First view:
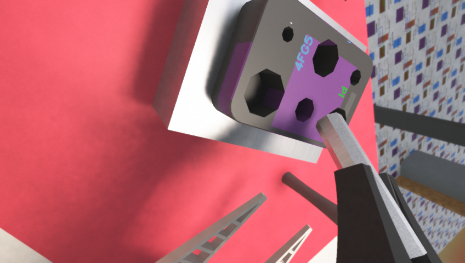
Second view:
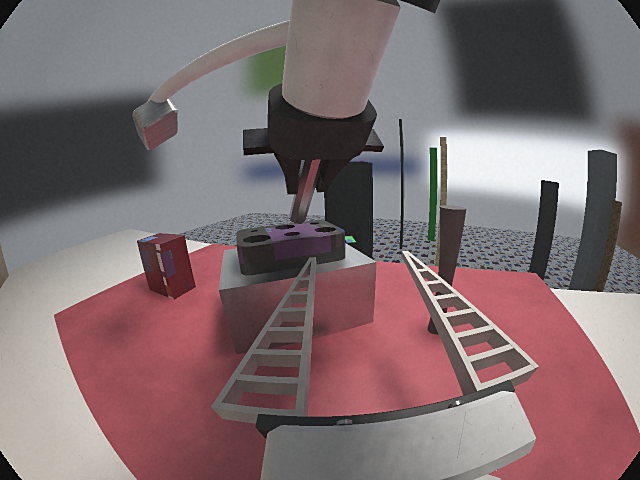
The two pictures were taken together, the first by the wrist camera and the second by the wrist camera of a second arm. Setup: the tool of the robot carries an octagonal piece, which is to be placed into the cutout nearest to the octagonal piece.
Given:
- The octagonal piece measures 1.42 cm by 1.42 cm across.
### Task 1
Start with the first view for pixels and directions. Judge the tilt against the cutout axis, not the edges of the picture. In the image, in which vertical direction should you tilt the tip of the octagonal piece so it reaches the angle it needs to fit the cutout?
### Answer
Down

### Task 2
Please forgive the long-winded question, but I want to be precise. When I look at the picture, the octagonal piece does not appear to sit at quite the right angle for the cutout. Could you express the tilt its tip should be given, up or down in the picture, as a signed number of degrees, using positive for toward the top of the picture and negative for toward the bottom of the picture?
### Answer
-37.3°

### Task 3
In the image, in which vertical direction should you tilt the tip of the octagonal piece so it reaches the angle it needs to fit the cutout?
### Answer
Down

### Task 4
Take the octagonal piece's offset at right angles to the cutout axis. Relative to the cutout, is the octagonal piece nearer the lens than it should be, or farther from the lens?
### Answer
Farther

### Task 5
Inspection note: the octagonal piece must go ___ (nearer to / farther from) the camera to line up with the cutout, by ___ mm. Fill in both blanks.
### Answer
Nearer to, 6 mm

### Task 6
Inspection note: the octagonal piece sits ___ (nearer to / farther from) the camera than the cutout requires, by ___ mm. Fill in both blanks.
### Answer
Farther from, 6 mm

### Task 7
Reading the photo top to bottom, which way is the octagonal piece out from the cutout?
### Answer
Toward the bottom

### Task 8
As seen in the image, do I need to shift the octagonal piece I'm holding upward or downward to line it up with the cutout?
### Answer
upward
